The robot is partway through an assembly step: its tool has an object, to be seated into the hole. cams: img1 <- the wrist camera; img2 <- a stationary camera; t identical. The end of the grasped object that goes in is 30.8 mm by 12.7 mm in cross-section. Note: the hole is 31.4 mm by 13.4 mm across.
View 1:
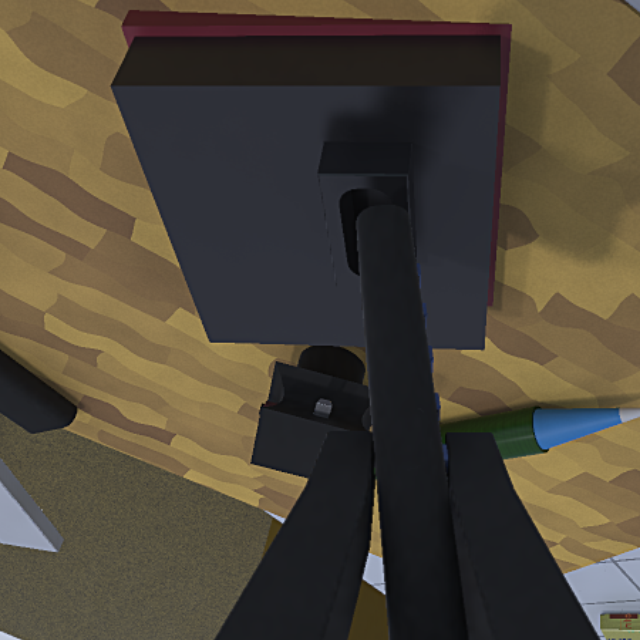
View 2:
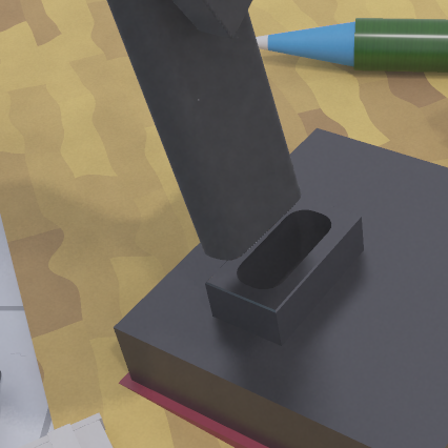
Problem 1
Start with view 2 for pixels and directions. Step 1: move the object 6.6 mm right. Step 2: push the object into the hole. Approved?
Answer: No. Swing the object's rear end 7 degrees right and 6 degrees closer to the camera, pivoting on its tip. Roll it 2 degrees counterclockwise, as seen from its rear end. Then make that move, and push it straight in.
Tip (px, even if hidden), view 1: [383, 249]
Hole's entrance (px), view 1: [369, 236]
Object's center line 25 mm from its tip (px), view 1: [392, 327]
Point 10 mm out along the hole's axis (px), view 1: [365, 264]
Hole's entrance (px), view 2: [284, 248]
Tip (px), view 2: [254, 224]
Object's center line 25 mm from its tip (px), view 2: [225, 139]
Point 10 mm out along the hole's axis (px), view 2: [280, 218]
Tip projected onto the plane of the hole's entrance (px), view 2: [259, 252]
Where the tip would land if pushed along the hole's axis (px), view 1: [387, 223]
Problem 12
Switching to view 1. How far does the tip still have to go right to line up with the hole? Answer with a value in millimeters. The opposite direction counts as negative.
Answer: -4.1
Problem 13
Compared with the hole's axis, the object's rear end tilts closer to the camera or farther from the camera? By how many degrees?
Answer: 2 degrees closer
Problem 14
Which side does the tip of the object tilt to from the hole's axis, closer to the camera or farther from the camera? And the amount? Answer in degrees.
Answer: 2 degrees farther
